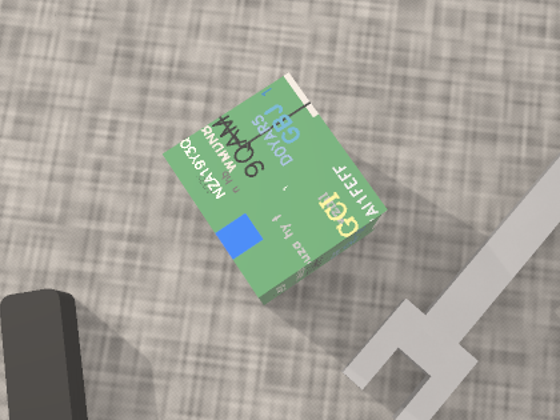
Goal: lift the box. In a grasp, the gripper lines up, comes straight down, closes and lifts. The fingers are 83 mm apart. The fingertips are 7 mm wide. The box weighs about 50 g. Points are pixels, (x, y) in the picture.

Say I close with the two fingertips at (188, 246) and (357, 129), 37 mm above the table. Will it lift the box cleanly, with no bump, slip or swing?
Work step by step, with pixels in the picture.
Way in: clear.
The fingers overlap it by 13 mm from their tips.
Width at the pads: 58 mm
Once gripped, the pads press on it head-on.
Weight: about 50 g
Center of mass: (275, 195), 1 mm horizontally from the middle of where it's gripped
The pads can hold that.
Answer: Yes.
